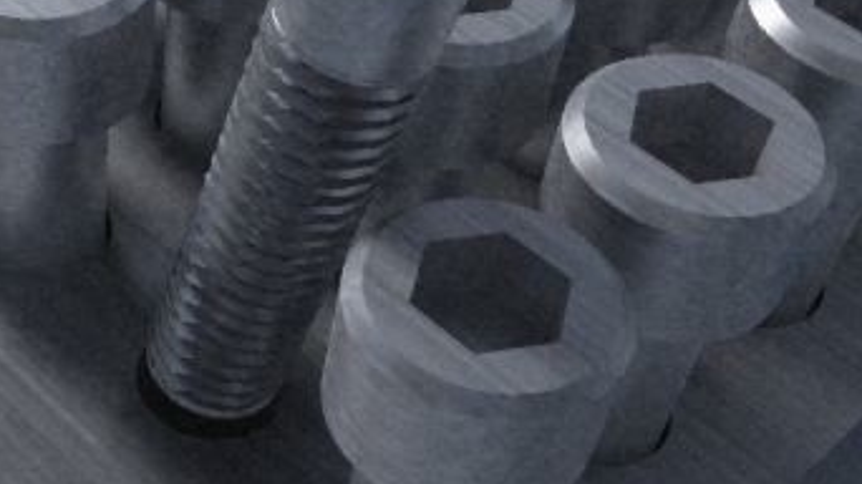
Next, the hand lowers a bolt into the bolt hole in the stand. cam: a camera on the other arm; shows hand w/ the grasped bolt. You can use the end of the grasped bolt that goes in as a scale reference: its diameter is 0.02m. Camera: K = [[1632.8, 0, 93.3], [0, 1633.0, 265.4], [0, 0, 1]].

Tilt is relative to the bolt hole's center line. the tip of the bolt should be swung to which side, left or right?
right
